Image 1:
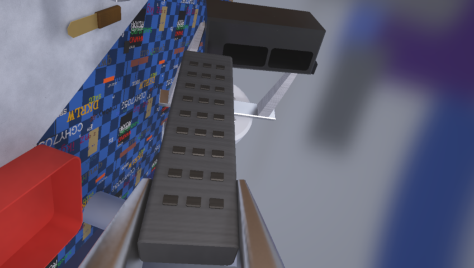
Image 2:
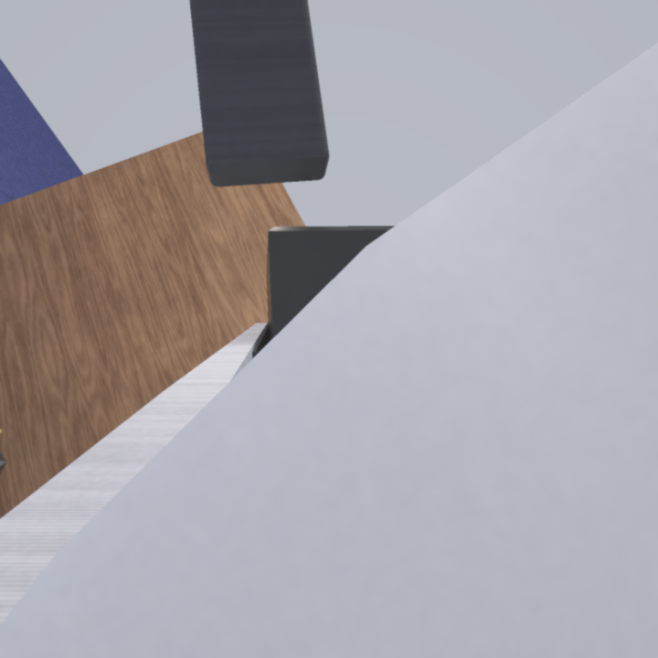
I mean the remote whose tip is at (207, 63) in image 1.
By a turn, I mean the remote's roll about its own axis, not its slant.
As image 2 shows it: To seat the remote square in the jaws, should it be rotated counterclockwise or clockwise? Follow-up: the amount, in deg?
6.3° clockwise
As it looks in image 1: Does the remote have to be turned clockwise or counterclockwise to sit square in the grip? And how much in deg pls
6.3° counterclockwise
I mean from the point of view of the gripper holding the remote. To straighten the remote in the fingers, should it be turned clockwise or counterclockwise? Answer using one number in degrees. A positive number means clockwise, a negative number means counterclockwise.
-6.3
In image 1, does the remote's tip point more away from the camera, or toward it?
away
